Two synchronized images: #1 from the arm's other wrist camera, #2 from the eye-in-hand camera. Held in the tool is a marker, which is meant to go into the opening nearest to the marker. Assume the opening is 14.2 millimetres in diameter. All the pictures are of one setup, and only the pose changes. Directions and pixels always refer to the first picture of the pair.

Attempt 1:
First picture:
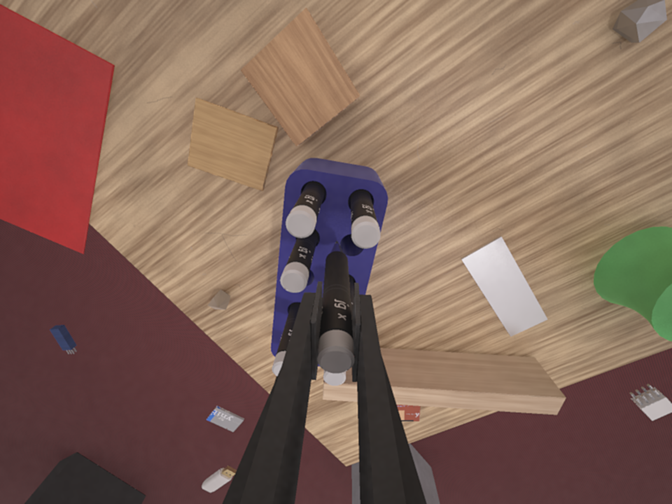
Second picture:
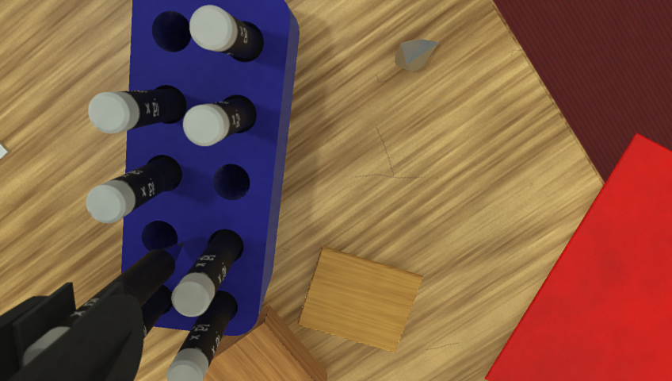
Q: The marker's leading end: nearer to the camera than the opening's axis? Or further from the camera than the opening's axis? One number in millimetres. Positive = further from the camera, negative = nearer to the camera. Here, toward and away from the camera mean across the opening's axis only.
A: -2.3
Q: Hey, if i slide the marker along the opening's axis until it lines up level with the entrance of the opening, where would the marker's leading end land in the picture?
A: (337, 241)

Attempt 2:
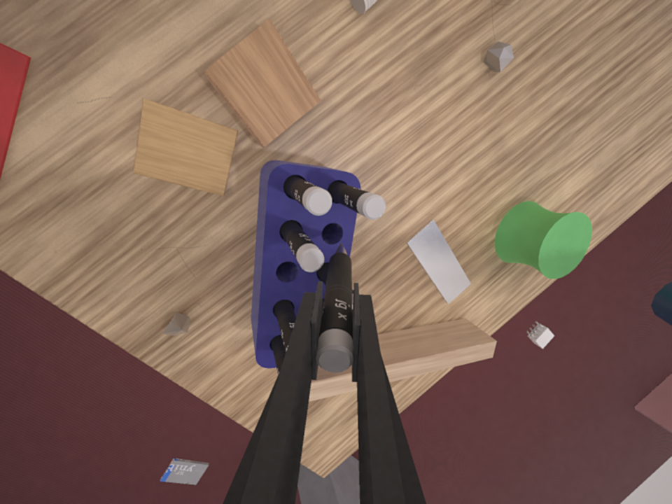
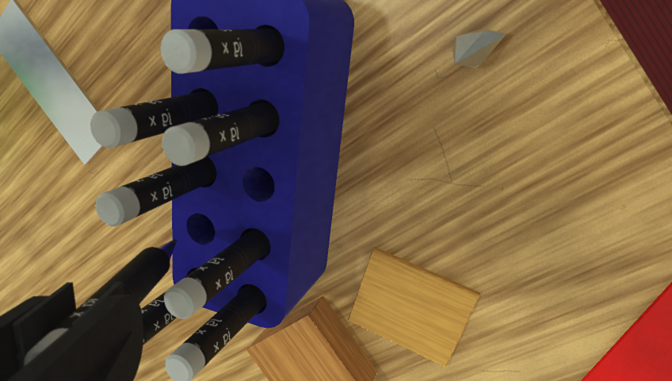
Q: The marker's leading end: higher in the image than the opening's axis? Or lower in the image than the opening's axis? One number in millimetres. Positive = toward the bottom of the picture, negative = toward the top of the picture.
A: 1.4
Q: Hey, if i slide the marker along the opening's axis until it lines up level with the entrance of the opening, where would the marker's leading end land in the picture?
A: (332, 235)

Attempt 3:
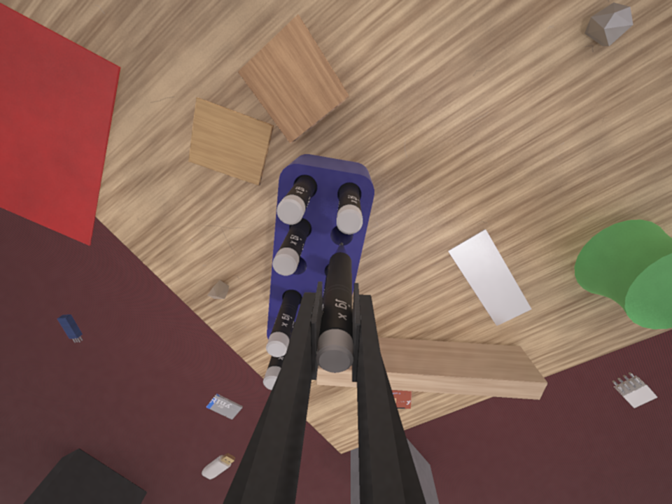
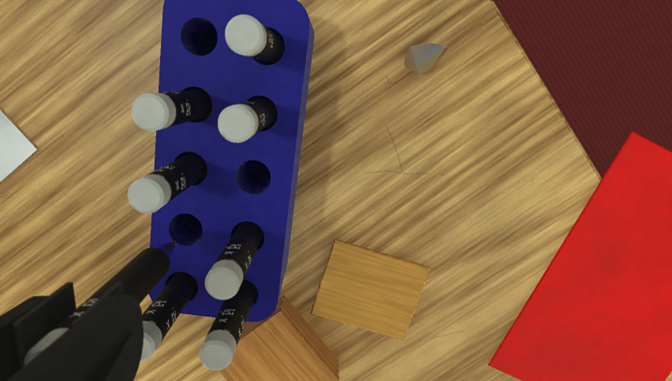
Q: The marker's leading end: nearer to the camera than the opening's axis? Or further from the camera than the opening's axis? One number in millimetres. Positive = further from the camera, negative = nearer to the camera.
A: -0.6
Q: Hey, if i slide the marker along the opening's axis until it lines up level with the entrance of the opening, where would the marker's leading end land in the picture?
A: (342, 234)
